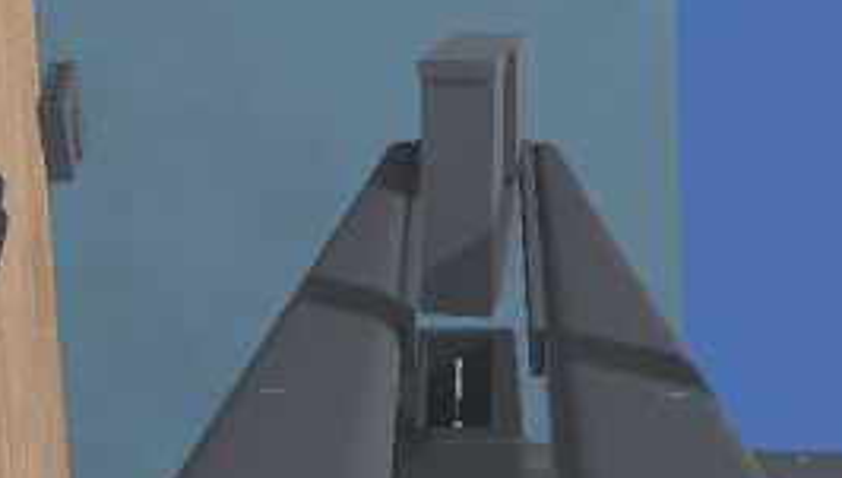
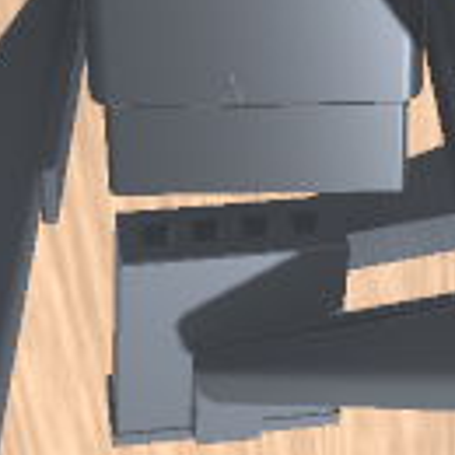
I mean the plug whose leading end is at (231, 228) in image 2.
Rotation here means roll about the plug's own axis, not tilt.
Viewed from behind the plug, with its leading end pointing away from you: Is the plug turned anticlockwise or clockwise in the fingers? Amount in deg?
8 degrees clockwise
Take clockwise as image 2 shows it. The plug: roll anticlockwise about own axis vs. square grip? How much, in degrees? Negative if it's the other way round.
8
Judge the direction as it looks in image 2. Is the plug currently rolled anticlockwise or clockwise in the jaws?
Anticlockwise
